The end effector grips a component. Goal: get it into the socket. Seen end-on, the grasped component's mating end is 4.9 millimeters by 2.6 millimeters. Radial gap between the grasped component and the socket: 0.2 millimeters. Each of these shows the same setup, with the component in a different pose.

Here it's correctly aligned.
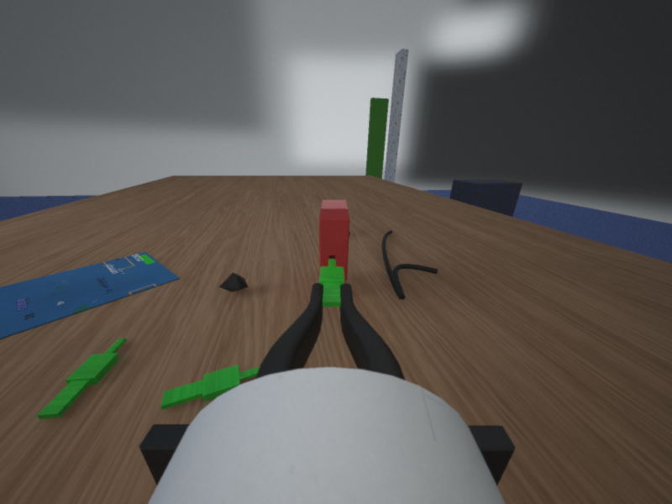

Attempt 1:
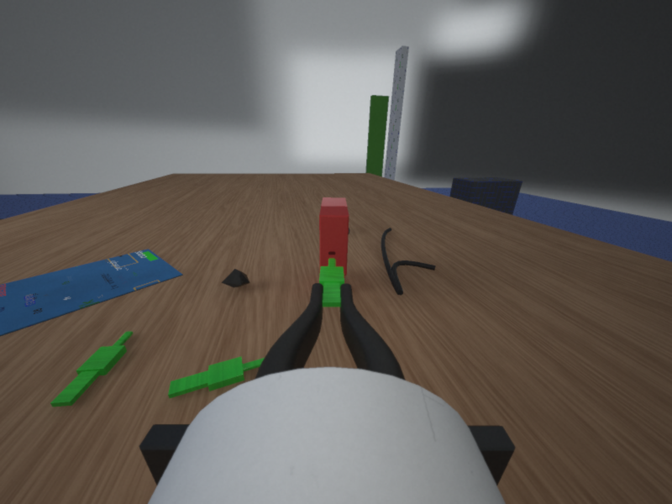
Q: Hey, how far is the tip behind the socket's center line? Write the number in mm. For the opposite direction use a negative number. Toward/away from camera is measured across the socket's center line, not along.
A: 0.1

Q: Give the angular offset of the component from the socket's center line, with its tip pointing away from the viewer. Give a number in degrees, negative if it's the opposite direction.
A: 0
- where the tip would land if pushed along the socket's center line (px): x=332, y=253
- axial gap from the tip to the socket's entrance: 11.7 mm

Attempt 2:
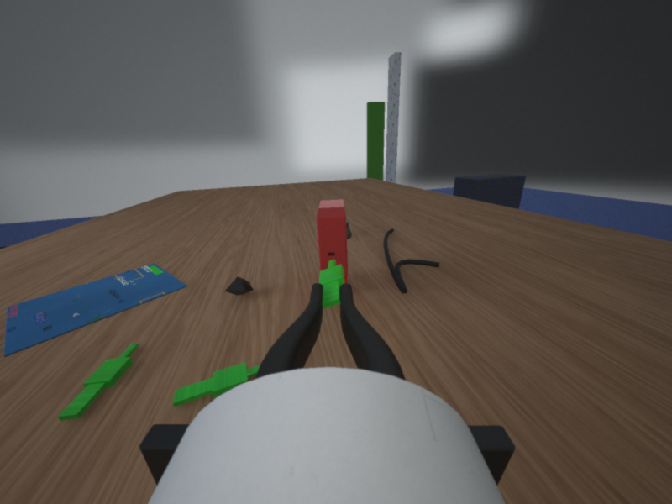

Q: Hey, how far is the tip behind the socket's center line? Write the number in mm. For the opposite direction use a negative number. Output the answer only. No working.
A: 1.3

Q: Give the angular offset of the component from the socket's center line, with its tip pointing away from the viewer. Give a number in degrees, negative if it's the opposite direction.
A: 0
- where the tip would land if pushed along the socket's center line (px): x=332, y=255
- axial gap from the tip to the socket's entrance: 10.9 mm

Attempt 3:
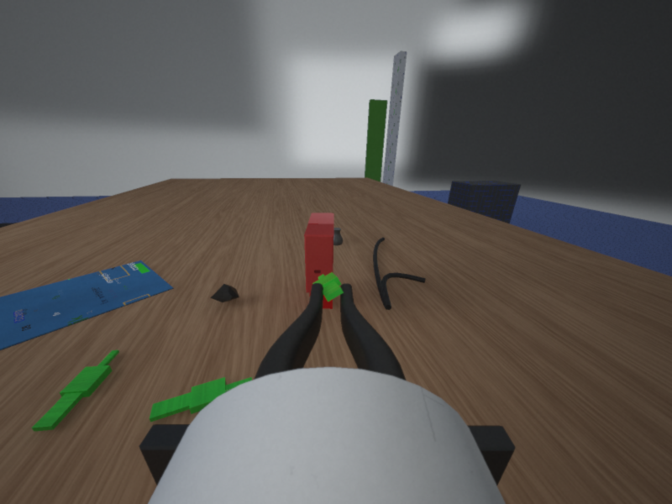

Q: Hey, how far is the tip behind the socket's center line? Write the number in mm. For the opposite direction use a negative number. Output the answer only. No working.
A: -0.9

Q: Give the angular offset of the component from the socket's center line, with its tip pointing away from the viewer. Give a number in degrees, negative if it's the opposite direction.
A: 20
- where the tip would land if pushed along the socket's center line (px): x=322, y=270
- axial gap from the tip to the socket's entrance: 9.7 mm

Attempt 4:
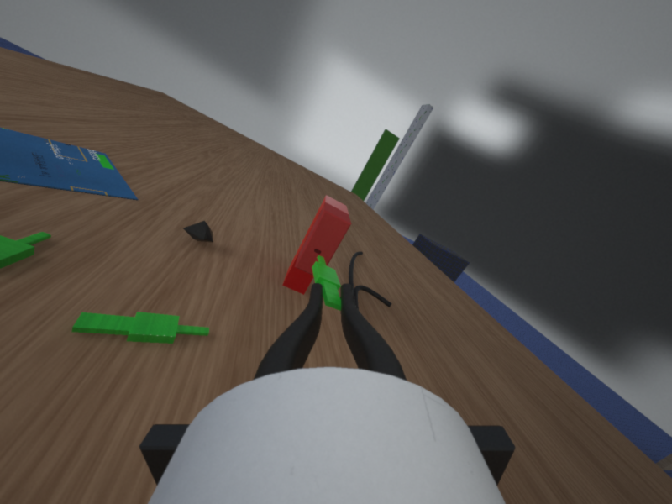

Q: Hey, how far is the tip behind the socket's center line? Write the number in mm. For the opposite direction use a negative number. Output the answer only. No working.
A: 2.1

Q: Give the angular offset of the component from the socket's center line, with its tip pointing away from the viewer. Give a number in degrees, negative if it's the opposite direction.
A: -3
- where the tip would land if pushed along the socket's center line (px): x=320, y=254
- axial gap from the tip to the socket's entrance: 6.1 mm

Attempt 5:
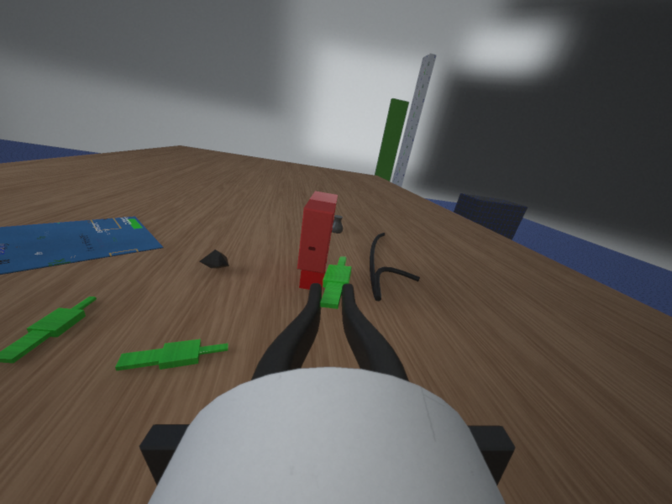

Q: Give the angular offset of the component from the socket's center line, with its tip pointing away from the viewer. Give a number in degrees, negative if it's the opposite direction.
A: -3
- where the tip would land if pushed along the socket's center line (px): x=343, y=253
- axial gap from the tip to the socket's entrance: 8.8 mm

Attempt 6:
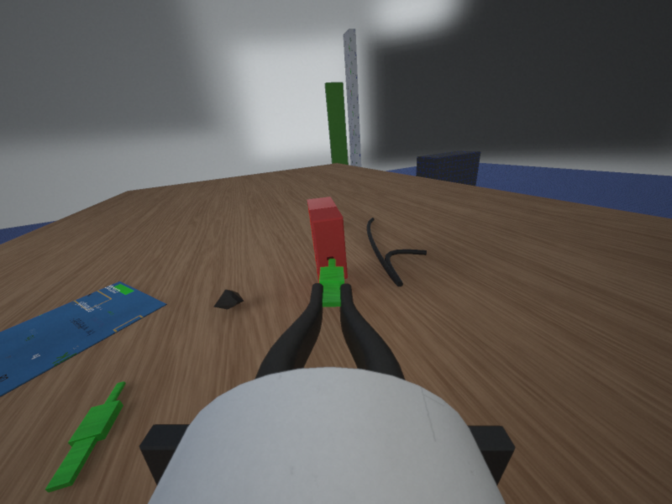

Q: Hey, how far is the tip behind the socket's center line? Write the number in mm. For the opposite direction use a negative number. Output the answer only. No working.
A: 0.8

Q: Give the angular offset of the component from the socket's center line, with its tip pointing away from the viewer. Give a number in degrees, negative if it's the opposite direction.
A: 4
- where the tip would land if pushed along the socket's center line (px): x=331, y=259
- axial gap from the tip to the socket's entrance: 2.2 mm
